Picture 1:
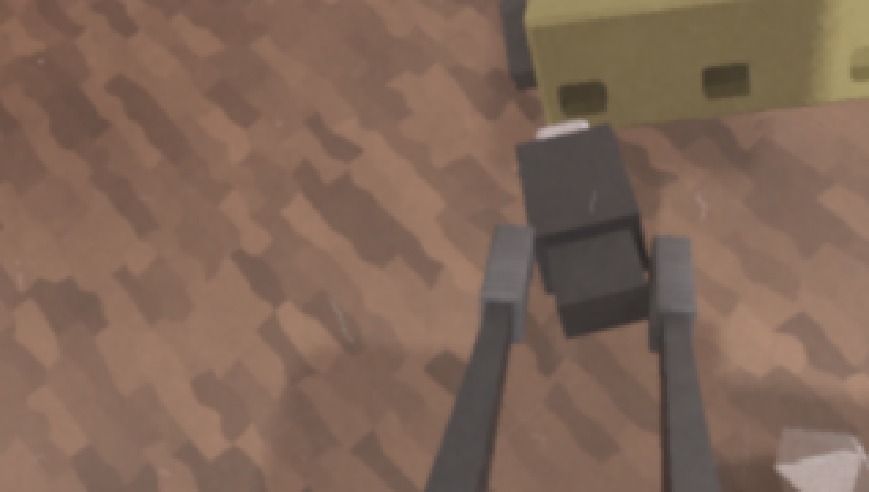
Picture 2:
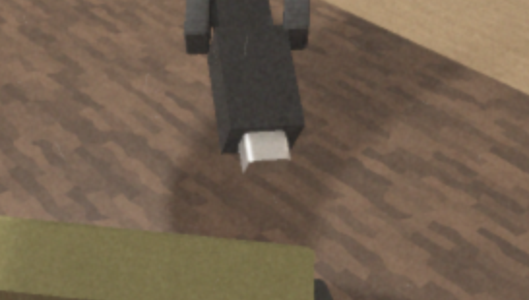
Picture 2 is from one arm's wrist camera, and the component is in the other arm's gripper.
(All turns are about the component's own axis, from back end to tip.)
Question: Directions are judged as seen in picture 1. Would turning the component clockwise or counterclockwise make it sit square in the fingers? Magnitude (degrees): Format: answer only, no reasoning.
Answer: clockwise, 14°
